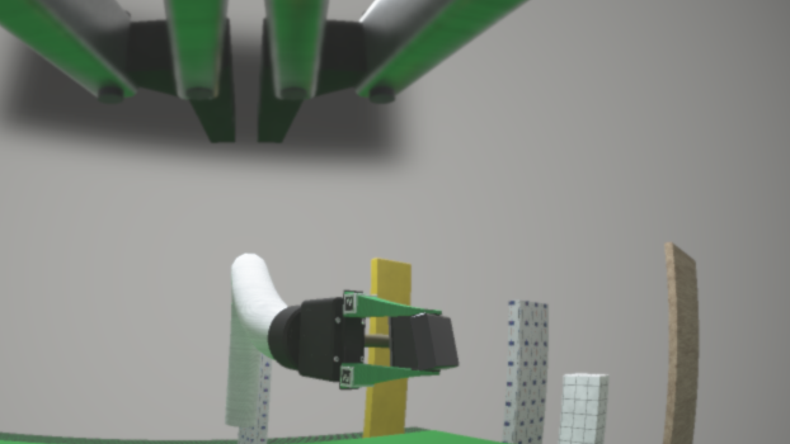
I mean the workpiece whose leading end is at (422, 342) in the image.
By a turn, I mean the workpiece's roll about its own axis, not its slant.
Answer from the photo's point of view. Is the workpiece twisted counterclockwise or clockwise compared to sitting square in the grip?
counterclockwise
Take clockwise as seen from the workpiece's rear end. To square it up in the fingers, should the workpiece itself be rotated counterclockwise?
yes
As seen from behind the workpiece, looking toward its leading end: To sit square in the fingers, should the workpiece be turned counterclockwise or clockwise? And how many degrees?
counterclockwise, 15°
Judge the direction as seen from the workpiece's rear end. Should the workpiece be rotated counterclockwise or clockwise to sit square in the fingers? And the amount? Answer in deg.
counterclockwise, 15°
